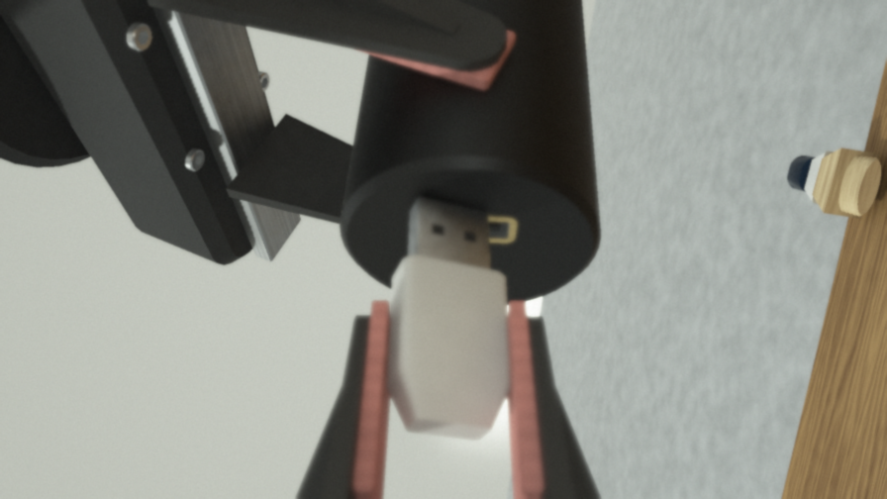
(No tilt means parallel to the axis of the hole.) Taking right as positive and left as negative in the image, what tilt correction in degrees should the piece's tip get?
3°

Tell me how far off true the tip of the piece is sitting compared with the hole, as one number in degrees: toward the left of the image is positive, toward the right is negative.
3°

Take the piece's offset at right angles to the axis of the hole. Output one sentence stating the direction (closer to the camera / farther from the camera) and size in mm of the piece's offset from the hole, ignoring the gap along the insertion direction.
The piece is 5.0 mm closer to the camera.

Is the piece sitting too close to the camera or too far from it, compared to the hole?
Too close

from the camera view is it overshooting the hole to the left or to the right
to the left

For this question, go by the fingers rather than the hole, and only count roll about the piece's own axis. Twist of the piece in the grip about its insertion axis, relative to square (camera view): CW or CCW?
CW

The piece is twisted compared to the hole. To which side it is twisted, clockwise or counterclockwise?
Clockwise
